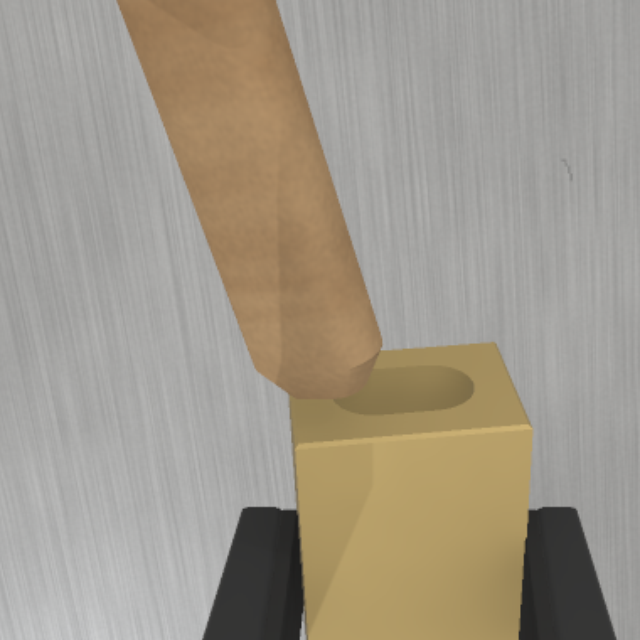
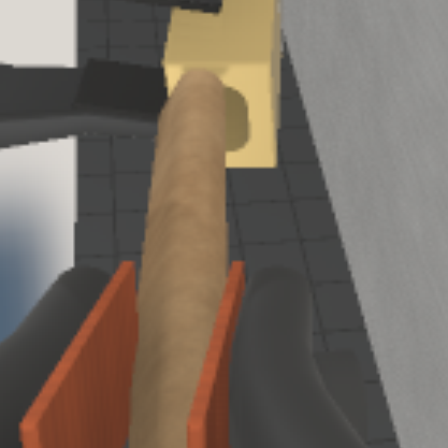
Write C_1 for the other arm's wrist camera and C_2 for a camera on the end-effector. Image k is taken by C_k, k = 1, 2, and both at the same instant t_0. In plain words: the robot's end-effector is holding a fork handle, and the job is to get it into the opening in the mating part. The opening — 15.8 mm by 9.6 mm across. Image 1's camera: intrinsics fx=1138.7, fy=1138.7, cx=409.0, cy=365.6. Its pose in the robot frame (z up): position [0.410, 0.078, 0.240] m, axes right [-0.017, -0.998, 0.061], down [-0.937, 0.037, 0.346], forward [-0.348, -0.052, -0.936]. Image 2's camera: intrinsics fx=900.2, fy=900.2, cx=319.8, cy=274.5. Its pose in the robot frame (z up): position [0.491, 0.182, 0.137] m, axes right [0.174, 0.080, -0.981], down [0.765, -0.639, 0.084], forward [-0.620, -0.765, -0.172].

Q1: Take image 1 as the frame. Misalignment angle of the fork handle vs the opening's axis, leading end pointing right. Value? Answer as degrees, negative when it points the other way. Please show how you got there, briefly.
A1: Leading end at (329, 386)
30 mm back along its center line: (234, 111)
If it were straight, that would be at (315, 105)
The difference has a component of 83.4 px left
At about 10.92 px/mm, that's 83.4 / 10.92 = 7.6 mm
Its tail end leans asin(7.6 / 30) = 15° that way, so its leading end points right
=> 15

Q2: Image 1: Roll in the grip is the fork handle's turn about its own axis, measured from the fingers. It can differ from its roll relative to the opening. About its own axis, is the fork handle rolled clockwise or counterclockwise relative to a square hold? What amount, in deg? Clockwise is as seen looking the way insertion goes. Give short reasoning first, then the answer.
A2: Across its leading end, its midline runs from (295, 387) to (364, 385)
Square in the fingers, that would run from (290, 398) to (368, 374)
So it's rolled about 31° clockwise
=> Clockwise, 31 degrees

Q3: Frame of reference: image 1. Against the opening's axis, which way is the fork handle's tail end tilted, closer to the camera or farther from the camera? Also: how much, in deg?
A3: Farther, 4 degrees

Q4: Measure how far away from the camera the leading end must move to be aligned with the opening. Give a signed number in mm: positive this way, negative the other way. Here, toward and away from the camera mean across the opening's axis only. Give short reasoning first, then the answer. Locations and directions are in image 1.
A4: Image 1: leading end at (329, 386), opening at (403, 389)
Image 2: leading end at (192, 96), opening at (222, 120)
Let g be the gap along the axis, d the offset away from image 1's camera, and s the offset to the right in image 1
s ≈ -7.9 mm
In image 1 it looks 0.4 mm out along the axis: 0.85 g + 0.52 d + 0.02 s = 0.4
In image 2 it looks -5.6 mm across the axis (right is positive): 1.0 d + 0.07 s = -5.6
Solving: g = 3.7 mm, d = -5.0 mm
=> 5.0

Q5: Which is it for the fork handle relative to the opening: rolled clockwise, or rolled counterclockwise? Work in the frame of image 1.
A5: Clockwise

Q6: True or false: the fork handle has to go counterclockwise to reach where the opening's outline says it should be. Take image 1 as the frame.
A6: True.

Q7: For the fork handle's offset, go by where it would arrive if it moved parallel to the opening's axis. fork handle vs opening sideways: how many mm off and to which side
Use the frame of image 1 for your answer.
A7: 7.9 mm, left

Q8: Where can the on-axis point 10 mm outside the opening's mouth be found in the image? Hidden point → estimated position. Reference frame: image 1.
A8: (402, 308)

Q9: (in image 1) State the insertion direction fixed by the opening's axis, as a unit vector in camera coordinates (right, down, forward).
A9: [0.01, 0.86, 0.51]

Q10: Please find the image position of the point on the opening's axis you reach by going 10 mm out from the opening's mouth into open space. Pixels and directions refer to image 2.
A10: (218, 157)

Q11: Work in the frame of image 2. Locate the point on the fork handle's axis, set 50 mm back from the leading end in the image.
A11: (183, 261)

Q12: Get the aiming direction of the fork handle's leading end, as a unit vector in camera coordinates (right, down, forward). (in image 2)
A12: [-0.09, -0.58, 0.81]

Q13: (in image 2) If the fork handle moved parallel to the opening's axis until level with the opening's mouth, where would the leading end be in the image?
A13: (194, 83)

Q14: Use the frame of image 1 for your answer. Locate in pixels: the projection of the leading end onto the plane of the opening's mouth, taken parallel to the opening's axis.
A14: (330, 416)

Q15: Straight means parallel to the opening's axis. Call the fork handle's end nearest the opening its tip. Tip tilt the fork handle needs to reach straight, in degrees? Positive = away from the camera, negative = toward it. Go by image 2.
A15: -15°

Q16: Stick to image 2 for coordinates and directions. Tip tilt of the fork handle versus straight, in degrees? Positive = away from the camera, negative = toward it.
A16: +15°

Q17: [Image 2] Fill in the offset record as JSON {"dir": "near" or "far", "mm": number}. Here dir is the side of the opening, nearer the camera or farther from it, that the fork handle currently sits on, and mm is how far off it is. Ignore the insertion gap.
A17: {"dir": "near", "mm": 7.4}

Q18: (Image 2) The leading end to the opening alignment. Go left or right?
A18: Right

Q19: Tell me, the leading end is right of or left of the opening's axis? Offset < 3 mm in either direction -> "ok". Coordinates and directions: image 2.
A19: Left
